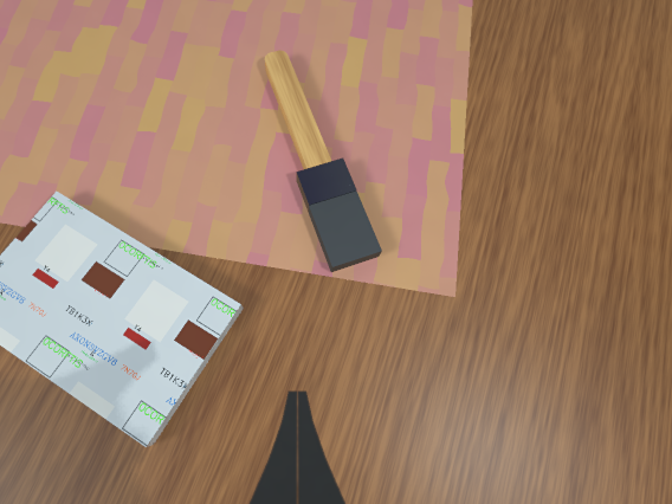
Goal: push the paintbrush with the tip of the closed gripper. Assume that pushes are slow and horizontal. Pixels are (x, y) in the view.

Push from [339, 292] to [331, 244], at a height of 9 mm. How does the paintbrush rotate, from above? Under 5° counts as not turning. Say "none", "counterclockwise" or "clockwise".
none
